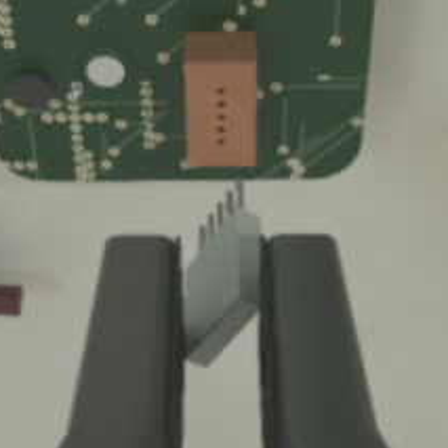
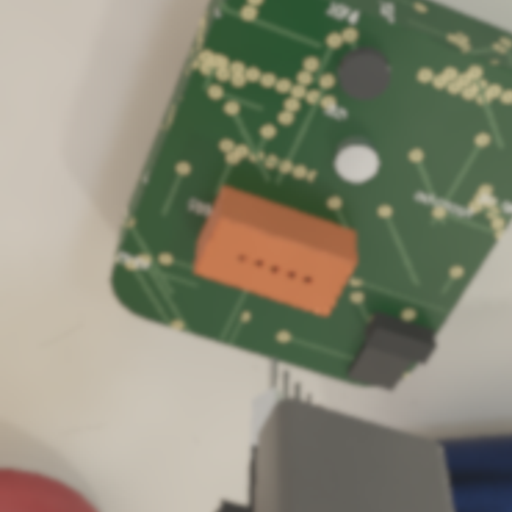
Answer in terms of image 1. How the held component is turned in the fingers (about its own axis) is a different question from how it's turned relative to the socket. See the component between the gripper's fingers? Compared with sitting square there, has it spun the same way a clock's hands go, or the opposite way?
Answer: It has spun the same way as a clock's hands, by 31°.
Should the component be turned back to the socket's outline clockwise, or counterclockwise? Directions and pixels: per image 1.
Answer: counterclockwise
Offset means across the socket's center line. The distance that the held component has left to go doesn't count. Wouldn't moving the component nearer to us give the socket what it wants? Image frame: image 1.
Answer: No
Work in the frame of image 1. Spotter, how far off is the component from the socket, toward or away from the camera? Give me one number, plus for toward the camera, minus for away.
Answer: +3.6 mm
